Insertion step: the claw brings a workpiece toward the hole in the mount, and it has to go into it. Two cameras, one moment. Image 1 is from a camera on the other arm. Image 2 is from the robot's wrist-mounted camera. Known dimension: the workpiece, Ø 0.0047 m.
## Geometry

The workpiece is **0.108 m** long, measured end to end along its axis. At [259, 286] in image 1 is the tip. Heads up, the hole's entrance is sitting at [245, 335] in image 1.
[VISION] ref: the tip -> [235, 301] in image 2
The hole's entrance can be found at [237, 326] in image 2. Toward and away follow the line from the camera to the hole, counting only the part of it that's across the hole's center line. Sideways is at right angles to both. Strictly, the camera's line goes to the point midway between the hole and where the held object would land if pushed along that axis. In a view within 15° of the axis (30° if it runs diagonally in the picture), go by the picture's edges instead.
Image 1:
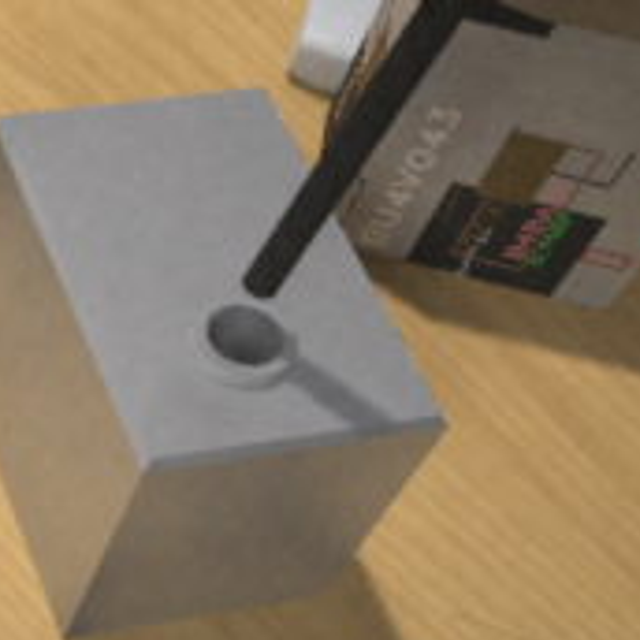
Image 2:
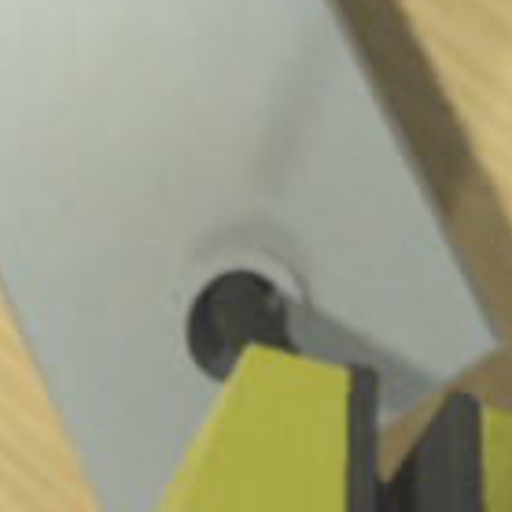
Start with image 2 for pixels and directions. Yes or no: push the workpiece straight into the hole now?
No. Swing the workpiece's tail end 7.3 deg left, pivoting on its tip. Shift the workpiece 0.004 m away from the camera. Then guide it straight in.
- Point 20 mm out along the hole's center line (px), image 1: [313, 202]
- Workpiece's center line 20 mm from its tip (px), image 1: [351, 146]
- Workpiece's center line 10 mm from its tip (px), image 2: [252, 331]
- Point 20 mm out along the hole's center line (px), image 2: [245, 408]
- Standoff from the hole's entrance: 0.005 m
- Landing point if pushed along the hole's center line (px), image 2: [233, 286]
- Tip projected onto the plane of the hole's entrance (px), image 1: [245, 313]
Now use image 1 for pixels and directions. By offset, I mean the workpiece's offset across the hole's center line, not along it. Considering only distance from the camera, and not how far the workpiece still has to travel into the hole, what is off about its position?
It is too far from the camera
